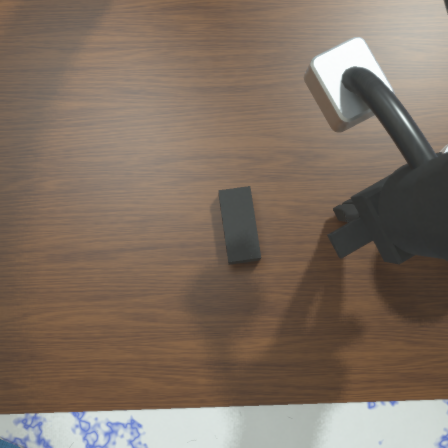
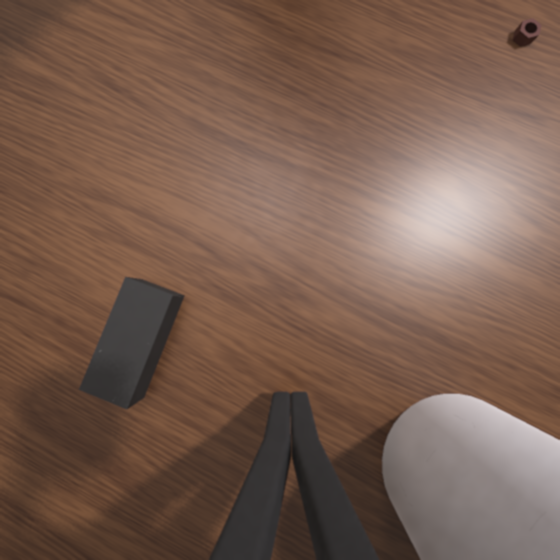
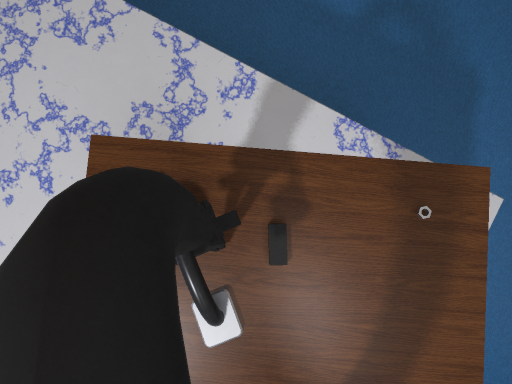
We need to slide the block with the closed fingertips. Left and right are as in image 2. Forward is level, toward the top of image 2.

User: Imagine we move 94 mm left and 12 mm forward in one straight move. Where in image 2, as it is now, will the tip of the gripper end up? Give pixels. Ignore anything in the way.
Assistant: [89, 372]

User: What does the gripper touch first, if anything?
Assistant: The block

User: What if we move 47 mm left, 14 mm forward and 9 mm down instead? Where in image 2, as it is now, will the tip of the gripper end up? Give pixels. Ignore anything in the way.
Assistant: [194, 364]
